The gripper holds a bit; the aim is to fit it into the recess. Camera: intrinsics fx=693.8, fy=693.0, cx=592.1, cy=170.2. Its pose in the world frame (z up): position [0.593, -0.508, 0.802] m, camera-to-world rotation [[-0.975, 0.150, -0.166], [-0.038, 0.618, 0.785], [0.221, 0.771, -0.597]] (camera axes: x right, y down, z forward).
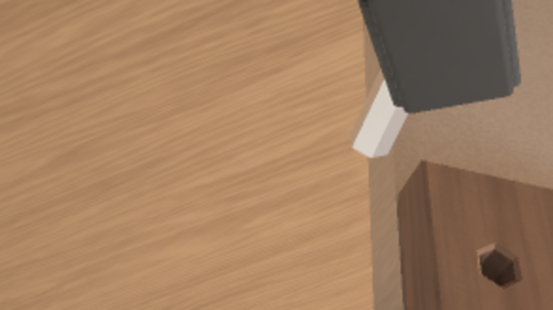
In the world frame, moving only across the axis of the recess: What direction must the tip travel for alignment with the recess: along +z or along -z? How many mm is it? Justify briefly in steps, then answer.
Move right ≈ 32.0 mm, along [-0.71, 0.45, 0.54]
Move farther from the camera ≈ -3.0 mm, along [-0.45, 0.29, -0.84]
z: 32.0 × 0.54 + -3.0 × -0.84 = 19.8 mm
Answer: +z, 19.8 mm
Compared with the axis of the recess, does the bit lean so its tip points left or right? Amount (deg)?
Right, 5°
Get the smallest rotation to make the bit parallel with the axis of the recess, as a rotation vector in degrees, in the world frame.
[-8, 5, 0]
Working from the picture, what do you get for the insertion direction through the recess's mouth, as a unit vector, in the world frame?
[0.53, 0.85, 0.00]
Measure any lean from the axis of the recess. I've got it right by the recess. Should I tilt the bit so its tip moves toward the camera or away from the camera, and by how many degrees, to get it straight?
Tip away from the camera, 8°
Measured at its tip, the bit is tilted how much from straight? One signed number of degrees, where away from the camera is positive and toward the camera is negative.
-8°
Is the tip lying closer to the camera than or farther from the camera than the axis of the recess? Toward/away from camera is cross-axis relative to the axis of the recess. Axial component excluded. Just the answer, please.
Farther
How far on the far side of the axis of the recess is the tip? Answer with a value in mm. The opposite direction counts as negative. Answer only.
3.0
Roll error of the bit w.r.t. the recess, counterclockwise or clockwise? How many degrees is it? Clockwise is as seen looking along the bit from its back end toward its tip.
Counterclockwise, 2°
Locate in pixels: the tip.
[367, 146]
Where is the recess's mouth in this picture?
[499, 265]
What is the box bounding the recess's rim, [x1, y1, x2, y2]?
[481, 247, 517, 283]
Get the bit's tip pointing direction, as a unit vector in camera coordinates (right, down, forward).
[-0.51, 0.72, 0.46]
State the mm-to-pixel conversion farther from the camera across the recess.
4.0
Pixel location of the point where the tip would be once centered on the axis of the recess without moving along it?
[506, 257]
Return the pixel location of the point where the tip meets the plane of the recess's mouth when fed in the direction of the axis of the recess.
[362, 156]
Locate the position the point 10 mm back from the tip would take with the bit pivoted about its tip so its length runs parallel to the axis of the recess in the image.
[389, 110]
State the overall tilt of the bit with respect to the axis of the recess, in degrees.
10°
